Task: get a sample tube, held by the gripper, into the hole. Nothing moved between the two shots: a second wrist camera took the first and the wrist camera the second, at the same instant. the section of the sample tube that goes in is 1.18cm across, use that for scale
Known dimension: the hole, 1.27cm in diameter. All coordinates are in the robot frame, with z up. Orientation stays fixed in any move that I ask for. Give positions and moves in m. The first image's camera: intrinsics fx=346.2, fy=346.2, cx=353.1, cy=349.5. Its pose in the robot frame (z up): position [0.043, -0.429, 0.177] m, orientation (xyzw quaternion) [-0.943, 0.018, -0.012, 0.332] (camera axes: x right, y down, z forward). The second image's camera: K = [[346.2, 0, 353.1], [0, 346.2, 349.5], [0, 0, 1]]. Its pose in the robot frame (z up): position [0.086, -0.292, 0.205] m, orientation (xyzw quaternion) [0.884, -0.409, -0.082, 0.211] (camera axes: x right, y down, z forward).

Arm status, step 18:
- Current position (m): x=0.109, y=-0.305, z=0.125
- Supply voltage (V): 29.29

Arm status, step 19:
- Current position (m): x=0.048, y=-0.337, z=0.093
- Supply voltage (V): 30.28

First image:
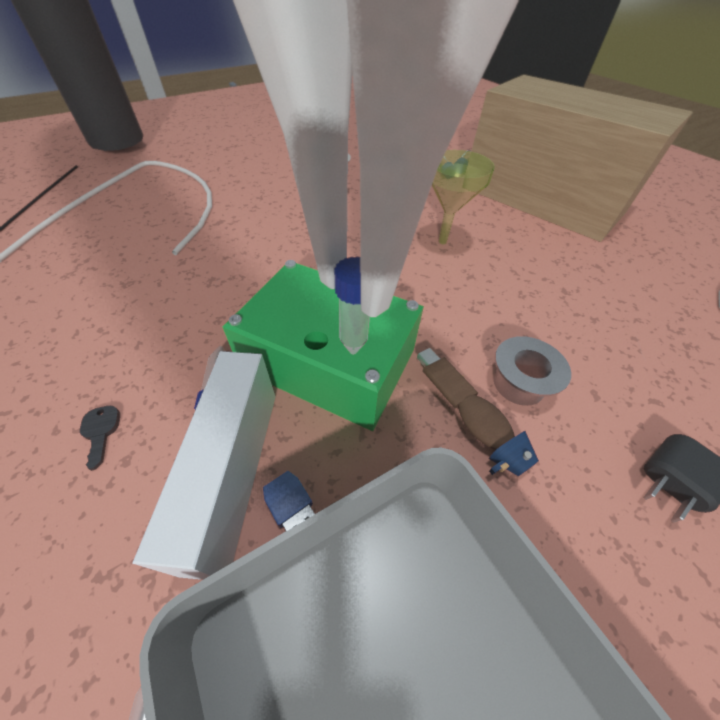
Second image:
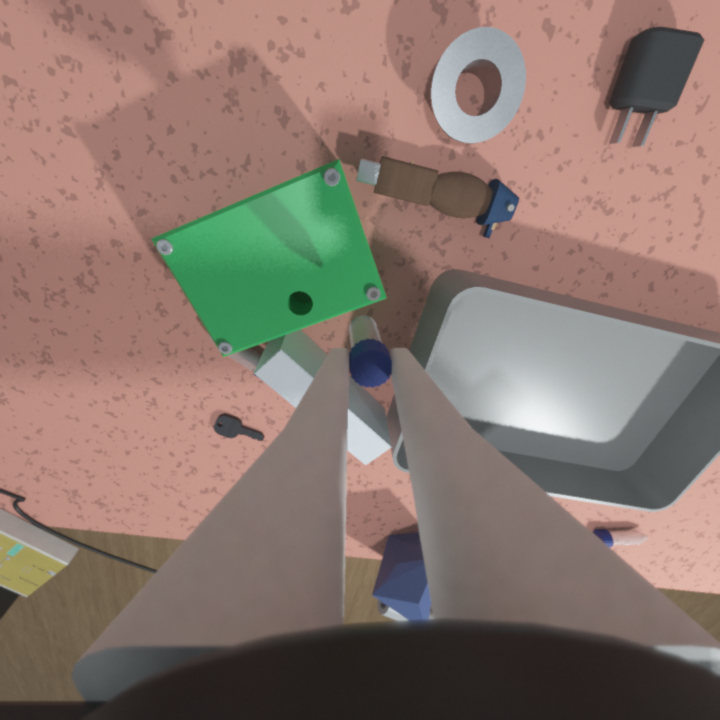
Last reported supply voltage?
30.28 V
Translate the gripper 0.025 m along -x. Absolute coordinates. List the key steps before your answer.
Now at x=0.048, y=-0.337, z=0.093
Move by x=-0.025, y=0.000, z=0.000
x: 0.048 - 0.025 = 0.023
y: -0.337 + 0.000 = -0.337
z: 0.093 + 0.000 = 0.093
=> x=0.023, y=-0.337, z=0.093
